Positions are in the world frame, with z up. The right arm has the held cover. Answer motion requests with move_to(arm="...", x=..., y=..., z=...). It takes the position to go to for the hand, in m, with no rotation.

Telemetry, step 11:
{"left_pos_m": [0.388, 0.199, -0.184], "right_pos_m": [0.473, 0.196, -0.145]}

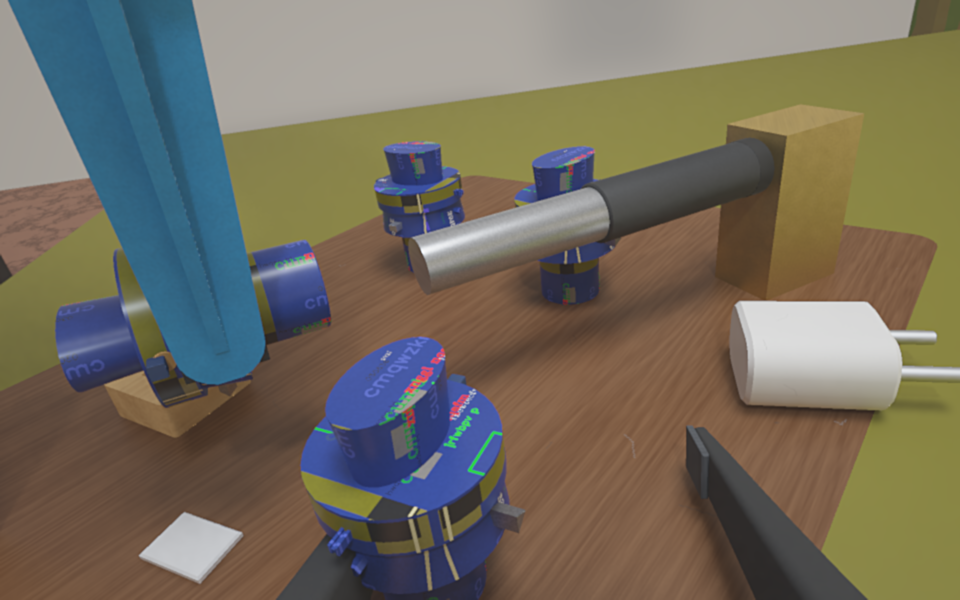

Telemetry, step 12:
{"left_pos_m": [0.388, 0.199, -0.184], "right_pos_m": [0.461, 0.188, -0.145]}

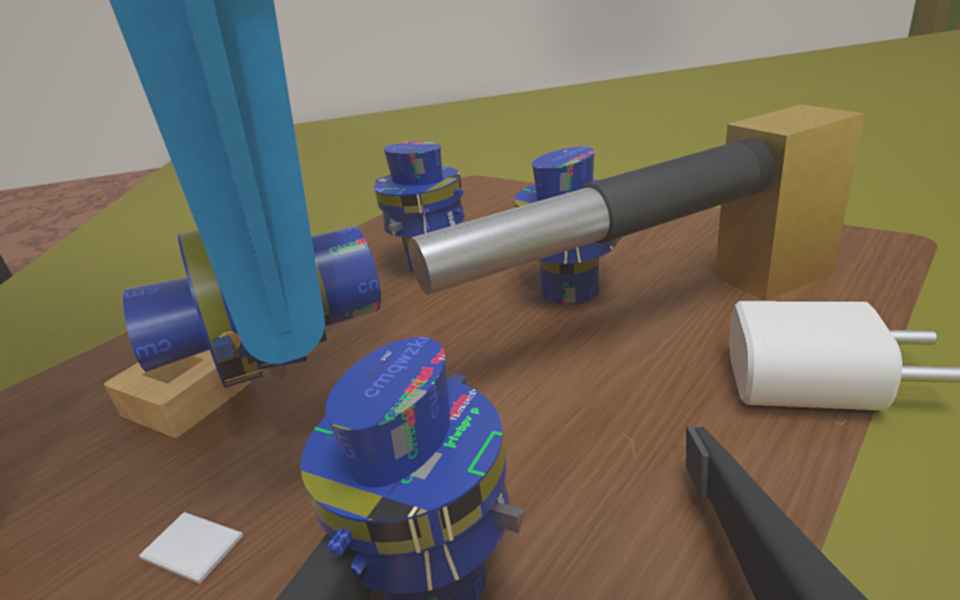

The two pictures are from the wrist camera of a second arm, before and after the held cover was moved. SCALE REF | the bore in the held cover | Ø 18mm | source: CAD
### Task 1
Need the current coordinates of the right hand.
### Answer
[0.461, 0.188, -0.145]

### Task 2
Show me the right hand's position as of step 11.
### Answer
[0.473, 0.196, -0.145]
